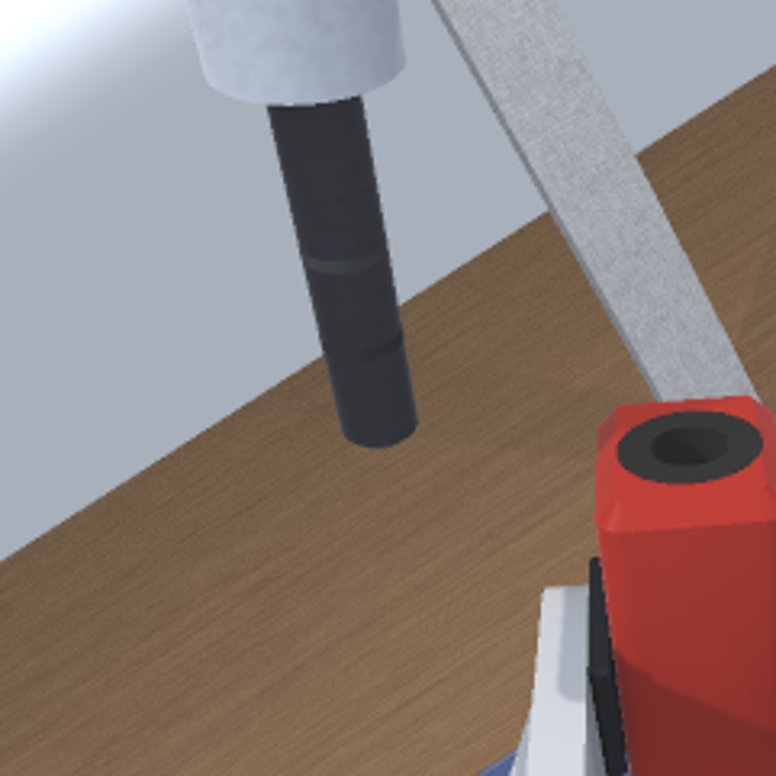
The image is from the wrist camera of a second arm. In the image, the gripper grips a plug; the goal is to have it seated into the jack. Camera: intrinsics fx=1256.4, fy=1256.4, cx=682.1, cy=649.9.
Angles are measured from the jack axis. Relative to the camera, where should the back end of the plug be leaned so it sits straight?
Away from the camera

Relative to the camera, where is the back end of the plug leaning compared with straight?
Toward the camera

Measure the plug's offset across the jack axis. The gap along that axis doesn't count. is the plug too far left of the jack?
yes

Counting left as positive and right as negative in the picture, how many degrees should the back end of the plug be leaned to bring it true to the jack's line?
3°

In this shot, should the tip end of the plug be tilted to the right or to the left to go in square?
It should be tilted to the right.

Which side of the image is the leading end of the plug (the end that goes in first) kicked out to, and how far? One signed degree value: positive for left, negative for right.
3°
